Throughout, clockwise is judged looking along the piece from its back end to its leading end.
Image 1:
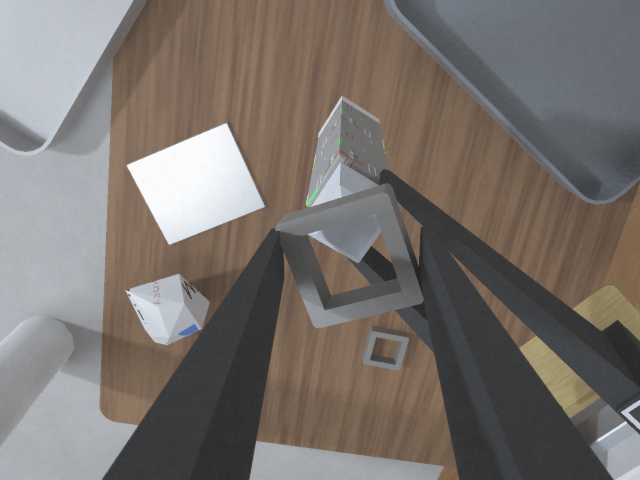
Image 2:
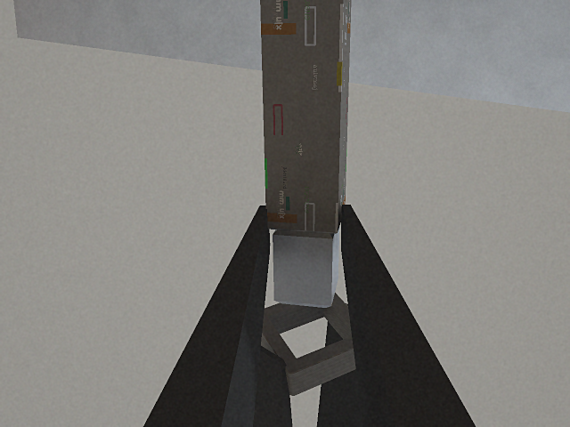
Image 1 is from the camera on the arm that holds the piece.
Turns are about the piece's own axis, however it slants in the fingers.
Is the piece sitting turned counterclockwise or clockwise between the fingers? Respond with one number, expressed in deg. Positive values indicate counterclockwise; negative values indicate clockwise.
+19
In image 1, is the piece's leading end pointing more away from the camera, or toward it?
away
